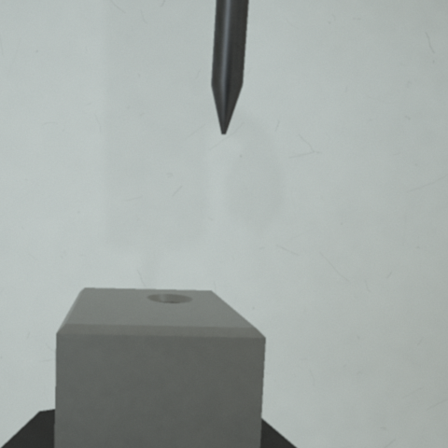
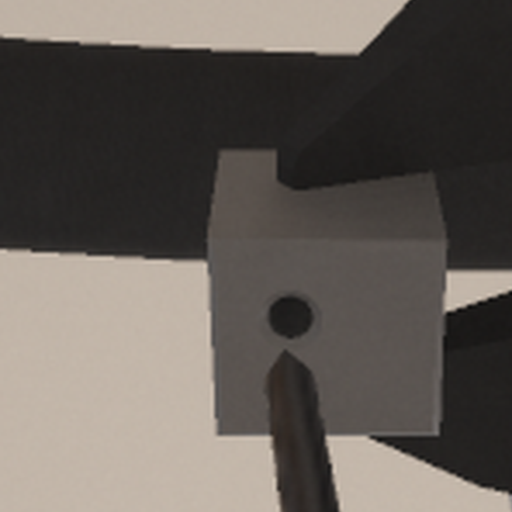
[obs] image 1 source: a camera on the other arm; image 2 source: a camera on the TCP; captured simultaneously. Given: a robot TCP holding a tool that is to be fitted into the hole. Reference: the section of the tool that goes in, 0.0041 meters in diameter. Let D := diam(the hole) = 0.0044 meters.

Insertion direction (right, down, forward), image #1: [-0.03, 1.00, 0.08]
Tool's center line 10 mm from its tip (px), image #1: (228, 53)
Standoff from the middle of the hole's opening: 21.8 mm
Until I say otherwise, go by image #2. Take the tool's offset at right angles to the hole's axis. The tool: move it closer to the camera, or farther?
Farther
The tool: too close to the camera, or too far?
Too close
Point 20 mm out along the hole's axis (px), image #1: (175, 146)
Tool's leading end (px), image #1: (223, 134)
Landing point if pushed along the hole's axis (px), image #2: (287, 258)
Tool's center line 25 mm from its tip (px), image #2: (308, 498)
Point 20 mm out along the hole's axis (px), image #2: (288, 412)
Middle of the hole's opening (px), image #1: (169, 298)
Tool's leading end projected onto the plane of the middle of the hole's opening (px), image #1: (216, 299)
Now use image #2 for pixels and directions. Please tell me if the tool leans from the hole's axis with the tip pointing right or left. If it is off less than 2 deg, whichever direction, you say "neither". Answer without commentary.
Left
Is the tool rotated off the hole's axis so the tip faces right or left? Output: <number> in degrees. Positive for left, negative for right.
4.3
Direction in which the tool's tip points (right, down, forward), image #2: [-0.13, -0.55, 0.83]
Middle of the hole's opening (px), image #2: (290, 321)
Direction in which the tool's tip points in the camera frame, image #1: [-0.03, 0.99, 0.16]
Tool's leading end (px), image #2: (285, 353)
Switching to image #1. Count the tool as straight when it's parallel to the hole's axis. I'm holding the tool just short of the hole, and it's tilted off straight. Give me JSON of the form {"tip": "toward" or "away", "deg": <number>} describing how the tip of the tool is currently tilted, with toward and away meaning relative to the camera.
{"tip": "away", "deg": 4.2}
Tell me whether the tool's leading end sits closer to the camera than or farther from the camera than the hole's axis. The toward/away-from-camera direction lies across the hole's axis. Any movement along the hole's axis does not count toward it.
Farther
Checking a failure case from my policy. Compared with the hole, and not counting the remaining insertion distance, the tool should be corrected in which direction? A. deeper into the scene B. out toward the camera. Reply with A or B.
B
